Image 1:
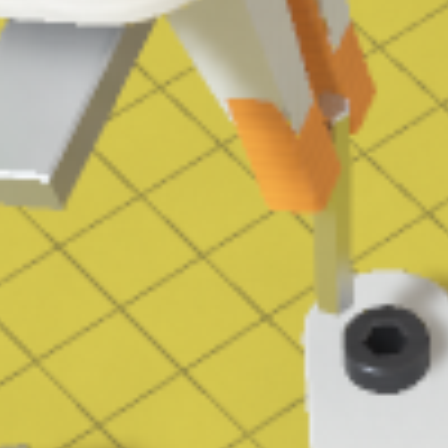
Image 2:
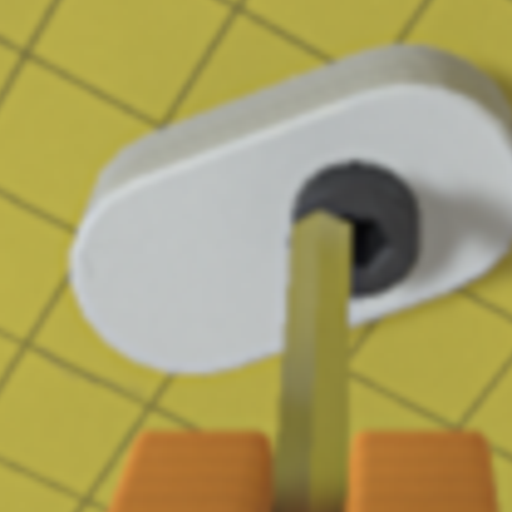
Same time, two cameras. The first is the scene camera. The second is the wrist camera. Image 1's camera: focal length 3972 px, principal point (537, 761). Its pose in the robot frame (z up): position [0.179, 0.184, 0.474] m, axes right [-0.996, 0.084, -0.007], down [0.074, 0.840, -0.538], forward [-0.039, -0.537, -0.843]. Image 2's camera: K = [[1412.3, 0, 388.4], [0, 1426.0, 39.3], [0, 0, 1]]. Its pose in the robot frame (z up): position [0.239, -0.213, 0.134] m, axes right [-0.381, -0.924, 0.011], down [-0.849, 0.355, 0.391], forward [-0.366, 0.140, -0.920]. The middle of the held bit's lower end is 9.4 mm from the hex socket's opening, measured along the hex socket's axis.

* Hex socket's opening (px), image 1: (385, 337)
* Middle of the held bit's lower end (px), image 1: (334, 301)
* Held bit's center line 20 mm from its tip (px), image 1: (331, 210)
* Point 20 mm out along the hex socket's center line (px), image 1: (379, 249)
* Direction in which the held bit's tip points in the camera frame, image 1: [-0.03, 0.54, 0.84]
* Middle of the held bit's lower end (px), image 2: (320, 237)
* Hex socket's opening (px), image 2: (355, 245)
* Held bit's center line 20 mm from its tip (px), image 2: (315, 383)
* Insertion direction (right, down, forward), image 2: [-0.01, -0.39, 0.92]
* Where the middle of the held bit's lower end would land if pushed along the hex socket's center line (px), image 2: (323, 186)
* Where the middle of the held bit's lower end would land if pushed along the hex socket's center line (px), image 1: (337, 342)
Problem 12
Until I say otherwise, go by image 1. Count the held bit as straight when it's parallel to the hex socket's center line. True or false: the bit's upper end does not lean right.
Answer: false
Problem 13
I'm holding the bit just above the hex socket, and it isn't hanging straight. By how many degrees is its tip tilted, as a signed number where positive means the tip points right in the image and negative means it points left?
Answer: -2°
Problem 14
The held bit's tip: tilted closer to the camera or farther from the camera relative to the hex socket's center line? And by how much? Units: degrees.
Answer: 0°
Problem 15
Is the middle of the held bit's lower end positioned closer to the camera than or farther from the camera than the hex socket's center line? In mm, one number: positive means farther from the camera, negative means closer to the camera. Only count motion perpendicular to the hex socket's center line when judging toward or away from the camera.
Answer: -0.3
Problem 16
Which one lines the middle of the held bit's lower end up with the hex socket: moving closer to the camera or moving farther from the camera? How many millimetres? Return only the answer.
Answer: 0.3 mm farther
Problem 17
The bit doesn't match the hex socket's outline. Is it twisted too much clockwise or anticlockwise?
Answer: clockwise
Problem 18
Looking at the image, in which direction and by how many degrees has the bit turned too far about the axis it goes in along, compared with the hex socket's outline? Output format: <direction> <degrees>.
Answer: clockwise 22
